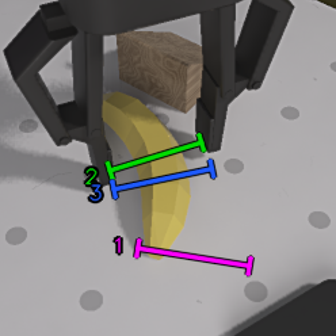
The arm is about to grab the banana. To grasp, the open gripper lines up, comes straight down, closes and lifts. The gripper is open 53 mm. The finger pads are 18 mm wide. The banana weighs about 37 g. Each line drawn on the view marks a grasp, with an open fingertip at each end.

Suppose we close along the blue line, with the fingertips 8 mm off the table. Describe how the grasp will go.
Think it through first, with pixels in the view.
Open fingertips: (113, 189) and (211, 168)
Way in: clear.
The fingers overlap it by 15 mm from their tips.
Width at the pads: 26 mm
Once gripped, the pads press on it head-on.
Weight: about 37 g
Center of mass: (148, 155), 16 mm horizontally from the middle of where it's gripped
The pads can hold that.
Answer: It's held firmly, and lifts cleanly.
